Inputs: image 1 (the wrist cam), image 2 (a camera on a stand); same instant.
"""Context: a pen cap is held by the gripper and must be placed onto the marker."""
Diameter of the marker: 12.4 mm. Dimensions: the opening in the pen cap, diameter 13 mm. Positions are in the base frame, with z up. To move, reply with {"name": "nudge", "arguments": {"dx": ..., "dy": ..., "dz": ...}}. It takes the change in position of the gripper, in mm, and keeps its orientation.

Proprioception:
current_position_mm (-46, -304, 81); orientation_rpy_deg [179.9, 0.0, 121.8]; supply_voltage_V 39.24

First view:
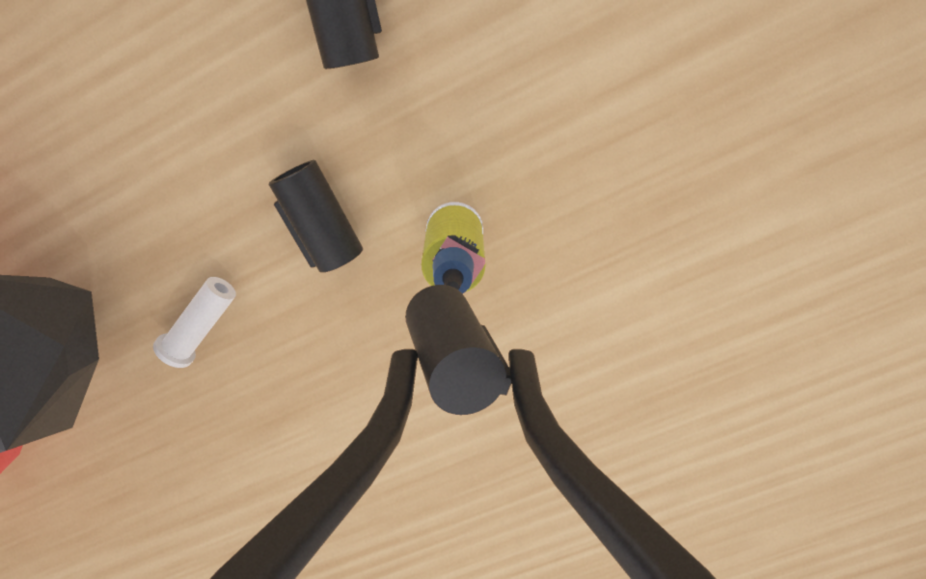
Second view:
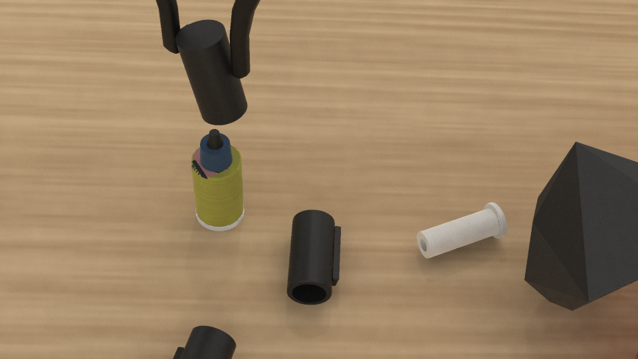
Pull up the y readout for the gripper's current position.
-304 mm
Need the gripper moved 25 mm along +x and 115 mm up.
{"name": "nudge", "arguments": {"dx": 25, "dy": 0, "dz": 115}}
